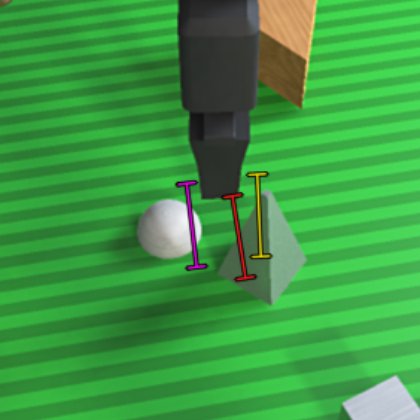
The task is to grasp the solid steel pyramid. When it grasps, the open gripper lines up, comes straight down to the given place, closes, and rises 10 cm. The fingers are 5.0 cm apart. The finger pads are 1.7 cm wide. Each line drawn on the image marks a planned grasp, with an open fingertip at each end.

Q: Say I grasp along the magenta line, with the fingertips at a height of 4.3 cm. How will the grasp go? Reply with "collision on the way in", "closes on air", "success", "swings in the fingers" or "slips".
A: closes on air
